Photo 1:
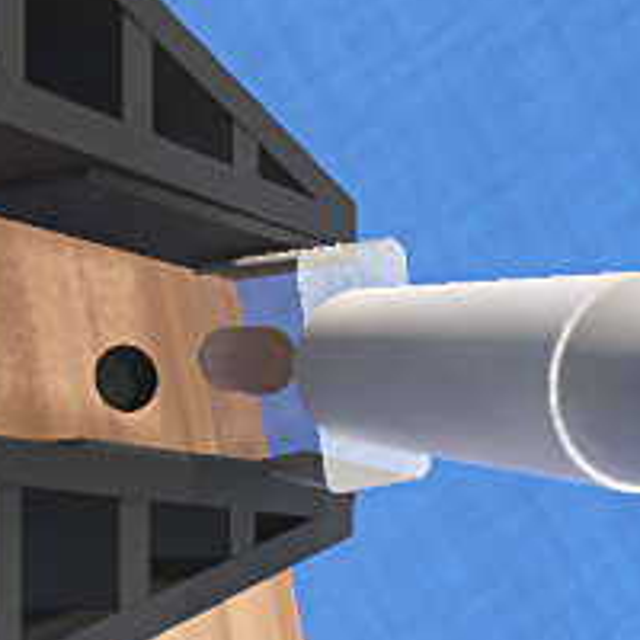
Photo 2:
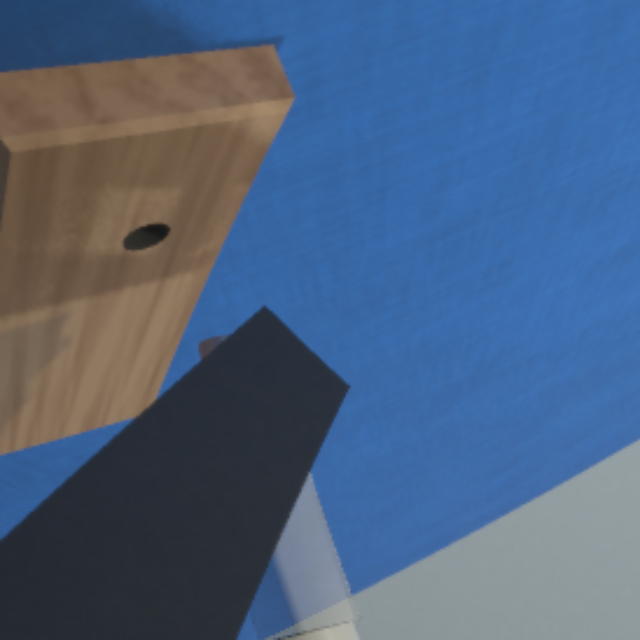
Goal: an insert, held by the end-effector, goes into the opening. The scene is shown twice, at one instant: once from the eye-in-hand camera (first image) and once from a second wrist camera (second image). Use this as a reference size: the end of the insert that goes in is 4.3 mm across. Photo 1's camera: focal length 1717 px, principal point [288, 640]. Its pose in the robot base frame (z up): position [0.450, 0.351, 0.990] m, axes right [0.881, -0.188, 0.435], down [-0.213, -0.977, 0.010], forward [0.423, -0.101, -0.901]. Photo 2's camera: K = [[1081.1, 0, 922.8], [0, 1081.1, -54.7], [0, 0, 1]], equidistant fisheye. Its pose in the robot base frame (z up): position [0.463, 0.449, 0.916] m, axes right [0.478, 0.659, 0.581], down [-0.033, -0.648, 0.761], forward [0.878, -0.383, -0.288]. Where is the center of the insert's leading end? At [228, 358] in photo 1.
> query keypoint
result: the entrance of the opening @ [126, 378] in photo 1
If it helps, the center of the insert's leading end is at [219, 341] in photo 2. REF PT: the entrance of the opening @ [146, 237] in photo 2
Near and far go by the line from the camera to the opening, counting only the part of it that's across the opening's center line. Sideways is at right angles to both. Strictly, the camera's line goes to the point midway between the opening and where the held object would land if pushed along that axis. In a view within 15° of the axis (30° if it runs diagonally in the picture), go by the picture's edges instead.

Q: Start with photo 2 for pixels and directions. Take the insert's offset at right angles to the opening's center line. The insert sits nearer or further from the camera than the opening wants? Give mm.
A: Further, 2 mm.

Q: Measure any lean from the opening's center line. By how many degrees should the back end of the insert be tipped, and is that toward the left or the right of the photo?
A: 11°, toward the right.

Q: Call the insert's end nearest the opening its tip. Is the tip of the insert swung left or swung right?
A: It's swung right.
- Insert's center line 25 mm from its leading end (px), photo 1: [359, 366]
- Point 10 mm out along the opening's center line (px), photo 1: [179, 359]
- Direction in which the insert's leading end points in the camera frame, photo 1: [-0.31, -0.17, 0.94]
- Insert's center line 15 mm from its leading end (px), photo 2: [265, 508]
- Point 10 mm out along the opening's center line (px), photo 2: [186, 338]
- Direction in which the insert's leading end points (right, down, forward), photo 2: [-0.41, -0.83, 0.37]
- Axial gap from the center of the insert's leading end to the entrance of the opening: 11 mm
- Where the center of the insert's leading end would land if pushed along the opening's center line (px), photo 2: [175, 233]
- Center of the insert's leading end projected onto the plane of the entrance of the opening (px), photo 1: [167, 379]

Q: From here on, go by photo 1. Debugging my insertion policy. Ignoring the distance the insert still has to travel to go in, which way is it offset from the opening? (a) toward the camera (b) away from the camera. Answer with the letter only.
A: b

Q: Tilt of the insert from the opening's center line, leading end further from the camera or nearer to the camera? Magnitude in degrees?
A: Further, 10°
